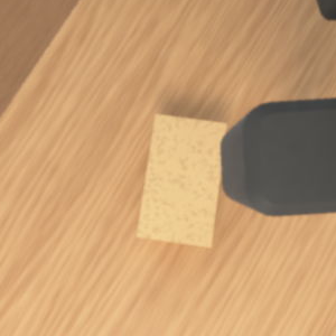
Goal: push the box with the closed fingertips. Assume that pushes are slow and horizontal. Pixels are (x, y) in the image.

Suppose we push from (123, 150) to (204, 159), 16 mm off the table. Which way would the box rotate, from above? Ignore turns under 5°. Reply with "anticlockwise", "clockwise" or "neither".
clockwise
